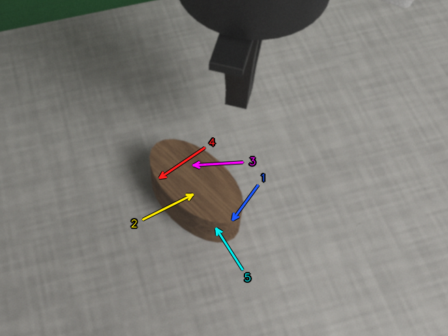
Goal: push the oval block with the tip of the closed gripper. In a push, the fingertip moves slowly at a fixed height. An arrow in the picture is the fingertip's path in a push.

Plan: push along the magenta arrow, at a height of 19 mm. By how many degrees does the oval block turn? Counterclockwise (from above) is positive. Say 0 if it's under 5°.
32
